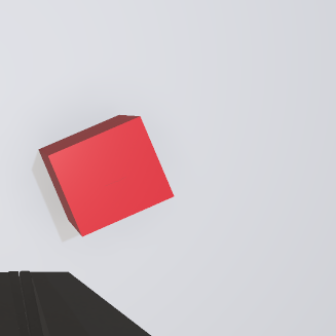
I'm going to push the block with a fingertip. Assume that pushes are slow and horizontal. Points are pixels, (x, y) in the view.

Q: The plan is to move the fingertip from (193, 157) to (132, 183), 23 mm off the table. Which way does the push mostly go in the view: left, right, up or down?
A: left

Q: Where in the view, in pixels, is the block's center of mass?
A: (101, 171)

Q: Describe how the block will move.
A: It slides, and turns clockwise by about 30° (seen from above).
